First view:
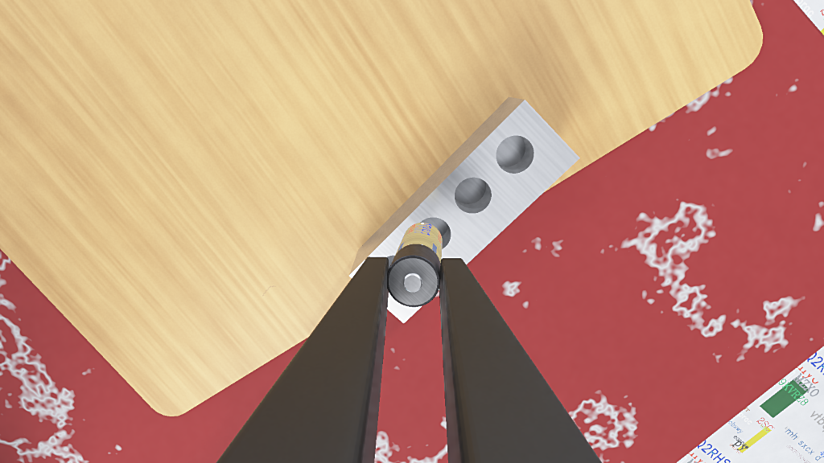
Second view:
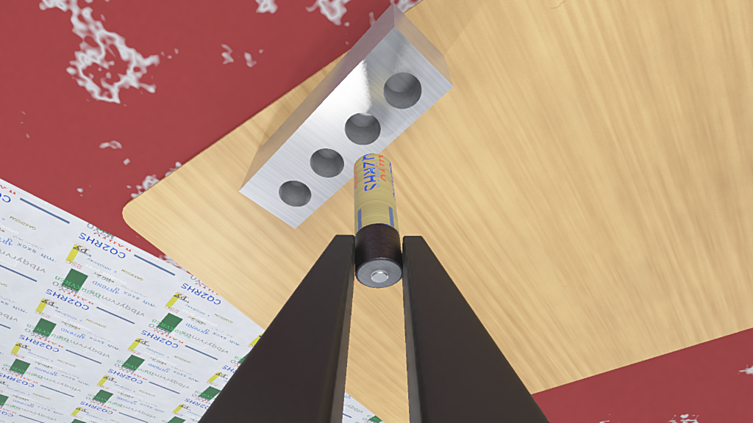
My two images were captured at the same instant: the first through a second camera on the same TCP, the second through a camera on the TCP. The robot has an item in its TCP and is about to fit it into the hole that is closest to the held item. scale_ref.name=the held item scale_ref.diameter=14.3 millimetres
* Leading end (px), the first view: (422, 241)
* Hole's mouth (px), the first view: (433, 234)
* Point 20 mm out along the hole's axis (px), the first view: (434, 250)
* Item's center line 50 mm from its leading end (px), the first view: (412, 281)
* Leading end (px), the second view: (372, 168)
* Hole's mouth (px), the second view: (362, 129)
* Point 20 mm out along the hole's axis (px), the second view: (360, 154)
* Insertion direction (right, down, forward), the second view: [0.02, -0.62, 0.79]
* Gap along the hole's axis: 23 mm
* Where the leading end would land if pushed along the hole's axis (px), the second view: (373, 138)
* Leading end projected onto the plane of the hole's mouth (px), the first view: (422, 224)

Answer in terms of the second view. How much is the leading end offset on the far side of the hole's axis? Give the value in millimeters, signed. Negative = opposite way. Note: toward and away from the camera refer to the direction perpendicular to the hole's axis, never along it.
4

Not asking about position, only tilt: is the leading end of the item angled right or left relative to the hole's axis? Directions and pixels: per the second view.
Left

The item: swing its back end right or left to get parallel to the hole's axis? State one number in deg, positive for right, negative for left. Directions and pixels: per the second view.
-4

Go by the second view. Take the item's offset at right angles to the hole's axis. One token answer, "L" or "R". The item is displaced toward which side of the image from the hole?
R

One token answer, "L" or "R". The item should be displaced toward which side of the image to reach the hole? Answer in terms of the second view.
L

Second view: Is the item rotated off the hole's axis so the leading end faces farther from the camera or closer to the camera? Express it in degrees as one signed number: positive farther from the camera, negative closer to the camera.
-6

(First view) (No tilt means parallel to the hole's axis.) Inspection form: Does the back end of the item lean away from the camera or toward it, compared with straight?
The back end leans 6° toward the camera.

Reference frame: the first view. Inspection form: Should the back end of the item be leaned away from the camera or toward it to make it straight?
The back end should be leaned 6° away from the camera.

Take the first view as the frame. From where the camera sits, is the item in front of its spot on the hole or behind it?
in front

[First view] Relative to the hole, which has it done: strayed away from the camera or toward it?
toward
